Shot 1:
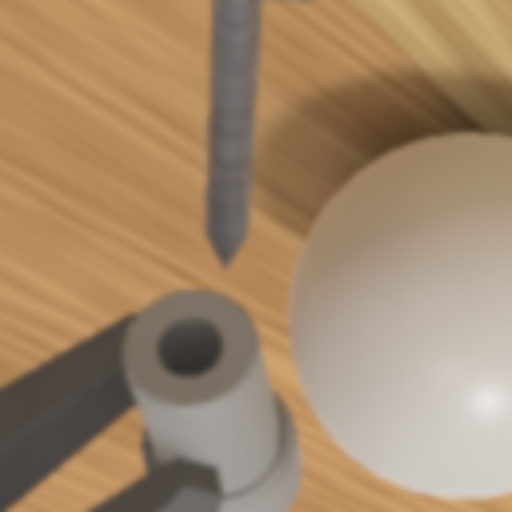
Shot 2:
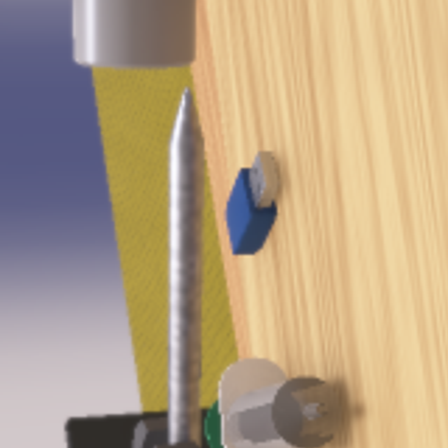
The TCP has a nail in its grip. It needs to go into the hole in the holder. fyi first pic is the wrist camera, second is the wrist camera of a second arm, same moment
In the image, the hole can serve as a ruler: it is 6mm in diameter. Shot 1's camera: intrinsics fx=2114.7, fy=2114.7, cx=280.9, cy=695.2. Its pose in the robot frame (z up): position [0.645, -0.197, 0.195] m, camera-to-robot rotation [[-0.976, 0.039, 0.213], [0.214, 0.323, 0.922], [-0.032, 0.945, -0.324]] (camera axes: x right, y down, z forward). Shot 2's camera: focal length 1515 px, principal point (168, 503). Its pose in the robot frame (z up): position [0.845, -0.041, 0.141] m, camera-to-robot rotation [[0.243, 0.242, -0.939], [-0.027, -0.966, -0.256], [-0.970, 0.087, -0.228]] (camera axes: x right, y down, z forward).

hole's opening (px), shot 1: (190, 347)
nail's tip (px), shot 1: (225, 266)
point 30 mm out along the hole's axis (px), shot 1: (132, 157)
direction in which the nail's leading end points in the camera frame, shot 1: [-0.05, 0.35, 0.93]
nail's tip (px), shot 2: (187, 88)
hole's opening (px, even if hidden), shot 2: (134, 63)
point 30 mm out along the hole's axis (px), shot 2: (133, 354)
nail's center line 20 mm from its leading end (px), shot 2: (185, 270)
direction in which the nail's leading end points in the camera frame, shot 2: [0.00, -0.87, -0.50]
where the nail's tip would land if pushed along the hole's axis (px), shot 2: (188, 59)
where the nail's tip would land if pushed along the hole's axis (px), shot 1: (229, 282)
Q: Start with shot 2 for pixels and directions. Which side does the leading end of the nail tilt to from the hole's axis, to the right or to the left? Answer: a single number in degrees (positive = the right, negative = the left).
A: 0
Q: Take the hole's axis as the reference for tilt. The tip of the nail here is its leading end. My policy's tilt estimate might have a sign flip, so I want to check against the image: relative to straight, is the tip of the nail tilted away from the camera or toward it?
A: The tip is tilted toward the camera.
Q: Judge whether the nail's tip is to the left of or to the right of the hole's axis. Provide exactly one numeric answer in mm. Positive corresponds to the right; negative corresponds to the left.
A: +5.4
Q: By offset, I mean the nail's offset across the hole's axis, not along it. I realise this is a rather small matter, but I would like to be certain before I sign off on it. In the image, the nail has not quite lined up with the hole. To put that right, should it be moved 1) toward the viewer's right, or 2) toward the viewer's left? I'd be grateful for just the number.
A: 2
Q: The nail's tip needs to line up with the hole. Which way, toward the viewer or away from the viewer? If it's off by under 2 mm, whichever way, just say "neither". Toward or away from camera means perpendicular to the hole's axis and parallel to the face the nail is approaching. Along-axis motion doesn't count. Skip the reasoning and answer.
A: toward
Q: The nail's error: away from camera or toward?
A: Away from the camera.
